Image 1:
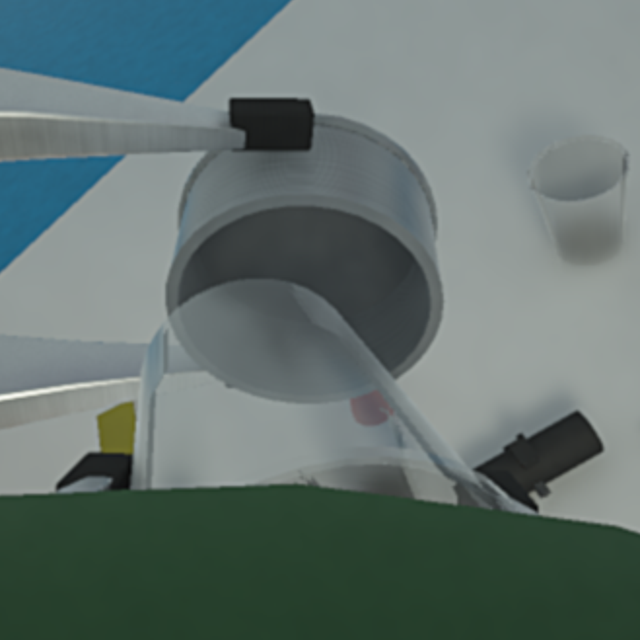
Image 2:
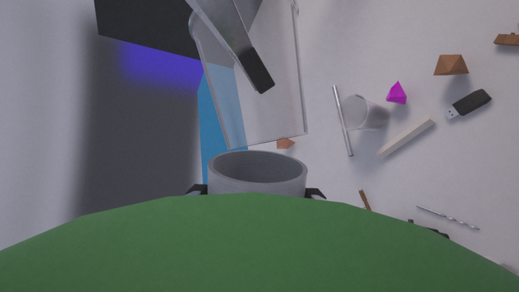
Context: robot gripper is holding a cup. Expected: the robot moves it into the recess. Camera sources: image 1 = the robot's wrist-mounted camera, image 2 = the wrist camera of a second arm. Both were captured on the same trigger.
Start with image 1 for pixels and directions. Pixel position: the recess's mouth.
(303, 311)

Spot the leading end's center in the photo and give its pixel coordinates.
(251, 377)

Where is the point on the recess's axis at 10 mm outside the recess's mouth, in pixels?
(302, 343)

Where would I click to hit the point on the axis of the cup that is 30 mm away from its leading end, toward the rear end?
(280, 471)

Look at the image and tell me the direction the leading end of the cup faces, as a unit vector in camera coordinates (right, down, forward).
[-0.21, -0.44, 0.87]

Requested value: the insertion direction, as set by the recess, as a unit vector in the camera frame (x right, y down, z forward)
[0.04, -0.66, 0.75]

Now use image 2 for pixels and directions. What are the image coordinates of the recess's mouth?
(258, 163)

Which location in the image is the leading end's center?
(267, 141)

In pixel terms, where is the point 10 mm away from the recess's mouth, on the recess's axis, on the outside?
(259, 147)

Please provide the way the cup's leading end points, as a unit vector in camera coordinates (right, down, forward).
[0.20, 0.98, 0.02]

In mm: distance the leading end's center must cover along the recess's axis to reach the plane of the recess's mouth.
16 mm

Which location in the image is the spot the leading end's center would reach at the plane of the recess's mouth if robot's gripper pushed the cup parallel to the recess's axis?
(265, 170)

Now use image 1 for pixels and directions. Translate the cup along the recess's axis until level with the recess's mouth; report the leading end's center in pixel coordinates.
(257, 322)

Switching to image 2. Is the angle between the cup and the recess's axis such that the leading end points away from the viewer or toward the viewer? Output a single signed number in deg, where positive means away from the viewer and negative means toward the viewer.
-13

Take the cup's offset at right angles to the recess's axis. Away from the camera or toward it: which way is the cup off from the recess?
toward

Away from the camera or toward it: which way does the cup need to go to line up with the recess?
away
